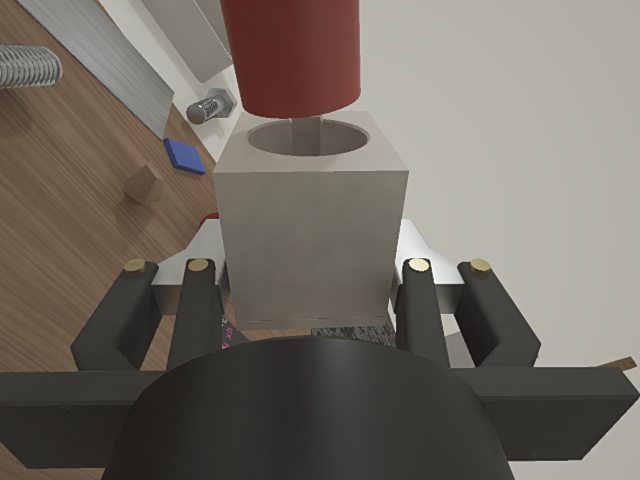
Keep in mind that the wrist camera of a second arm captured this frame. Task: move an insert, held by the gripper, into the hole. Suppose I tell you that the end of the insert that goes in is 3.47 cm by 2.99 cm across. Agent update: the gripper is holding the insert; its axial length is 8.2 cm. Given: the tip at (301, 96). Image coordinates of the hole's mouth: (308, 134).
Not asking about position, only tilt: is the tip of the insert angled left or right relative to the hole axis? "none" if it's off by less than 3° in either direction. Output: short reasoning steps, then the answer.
Tip at (301, 96)
20 mm back along its center line: (290, 3)
If it were straight, that would be at (299, 2)
The difference has a component of 9.3 px left
At about 4.54 px/mm, that's 9.3 / 4.54 = 2.0 mm
Its tail end leans asin(2.0 / 20) = 6° that way, so its tip points right
Answer: Right

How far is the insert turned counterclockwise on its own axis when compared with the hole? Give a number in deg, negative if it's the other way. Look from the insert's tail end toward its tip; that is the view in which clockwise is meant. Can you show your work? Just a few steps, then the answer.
Across its tip, its midline runs from (243, 101) to (360, 92)
Matched to the hole, that would run from (242, 103) to (359, 90)
So it's rolled about 6° clockwise
Answer: -6

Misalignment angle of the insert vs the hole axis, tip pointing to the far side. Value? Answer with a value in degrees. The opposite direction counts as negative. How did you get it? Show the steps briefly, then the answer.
If it were straight, the insert would be seen about 79° from end-on
It's seen about 73° from end-on
Its tail end leans 79 - 73 = 6° to the near side, so its tip points to the far side
Answer: +6

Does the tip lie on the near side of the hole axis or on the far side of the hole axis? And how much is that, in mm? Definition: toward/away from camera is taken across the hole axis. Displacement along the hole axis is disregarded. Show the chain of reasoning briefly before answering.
Tip at (301, 96), hole at (308, 134)
Gap along the axis ≈ 9.0 mm
Pushed straight in, it lands at (301, 132)
Its miss has a component of 2.7 px to the far side
Scale that way ≈ 1.13 px/mm
Offset = 2.7 / 1.13 = 2.4 mm
Answer: Far side, 2.4 mm

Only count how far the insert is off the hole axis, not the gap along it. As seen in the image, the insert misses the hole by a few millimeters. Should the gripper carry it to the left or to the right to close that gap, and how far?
To the right, 1.7 mm

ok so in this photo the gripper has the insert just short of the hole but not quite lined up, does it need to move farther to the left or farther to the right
farther to the right
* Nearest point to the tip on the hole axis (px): (307, 98)
